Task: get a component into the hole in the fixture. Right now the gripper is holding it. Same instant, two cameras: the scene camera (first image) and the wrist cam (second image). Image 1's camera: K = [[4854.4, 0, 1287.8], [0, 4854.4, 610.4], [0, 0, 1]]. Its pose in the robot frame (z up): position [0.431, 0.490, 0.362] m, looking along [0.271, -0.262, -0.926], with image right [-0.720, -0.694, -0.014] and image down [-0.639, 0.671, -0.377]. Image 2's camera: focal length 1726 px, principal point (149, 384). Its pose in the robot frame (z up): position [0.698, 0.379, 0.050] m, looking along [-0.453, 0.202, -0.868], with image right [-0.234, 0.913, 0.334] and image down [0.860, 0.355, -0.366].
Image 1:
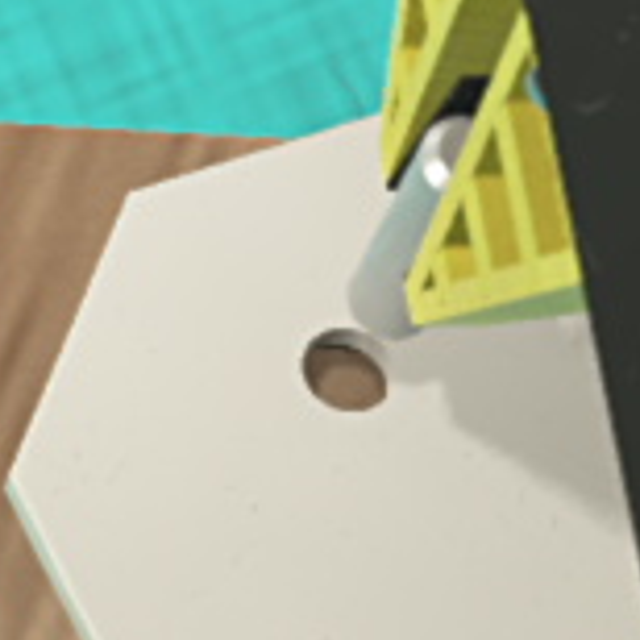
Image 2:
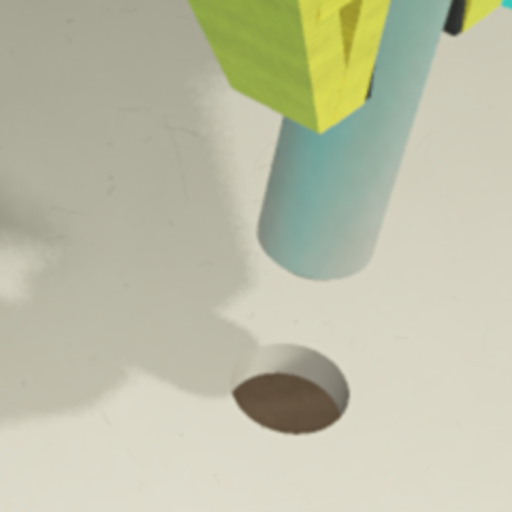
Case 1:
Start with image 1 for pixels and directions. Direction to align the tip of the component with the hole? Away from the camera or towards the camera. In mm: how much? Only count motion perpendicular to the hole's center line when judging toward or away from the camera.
0 mm
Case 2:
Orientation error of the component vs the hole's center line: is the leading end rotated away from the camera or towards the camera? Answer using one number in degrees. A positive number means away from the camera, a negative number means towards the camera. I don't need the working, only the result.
3.2
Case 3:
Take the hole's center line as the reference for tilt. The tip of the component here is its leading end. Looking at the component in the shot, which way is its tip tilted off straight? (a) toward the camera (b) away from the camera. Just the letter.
b
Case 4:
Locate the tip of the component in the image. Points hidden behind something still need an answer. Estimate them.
(387, 304)
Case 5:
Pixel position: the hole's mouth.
(348, 369)
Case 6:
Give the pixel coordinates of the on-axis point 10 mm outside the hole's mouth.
(370, 323)
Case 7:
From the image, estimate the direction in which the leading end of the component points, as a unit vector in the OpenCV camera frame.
[-0.38, 0.34, 0.86]
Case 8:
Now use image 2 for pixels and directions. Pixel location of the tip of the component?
(311, 251)
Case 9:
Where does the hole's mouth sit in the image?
(290, 387)
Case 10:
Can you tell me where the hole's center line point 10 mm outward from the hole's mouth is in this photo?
(311, 296)
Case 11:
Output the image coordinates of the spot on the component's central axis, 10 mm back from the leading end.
(342, 138)
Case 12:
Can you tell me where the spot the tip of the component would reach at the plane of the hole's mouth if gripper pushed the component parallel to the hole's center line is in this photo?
(282, 381)
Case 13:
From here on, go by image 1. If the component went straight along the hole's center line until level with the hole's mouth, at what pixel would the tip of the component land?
(356, 370)
